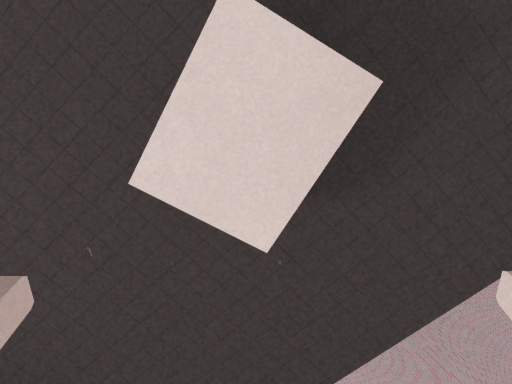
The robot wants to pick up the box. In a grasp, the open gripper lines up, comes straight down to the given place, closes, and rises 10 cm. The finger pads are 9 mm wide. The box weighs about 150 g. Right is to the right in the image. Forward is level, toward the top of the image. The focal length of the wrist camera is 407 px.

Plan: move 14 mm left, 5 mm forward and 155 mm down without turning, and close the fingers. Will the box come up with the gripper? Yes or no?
No

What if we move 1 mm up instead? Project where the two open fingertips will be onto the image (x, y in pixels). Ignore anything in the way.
(27, 292) and (502, 287)
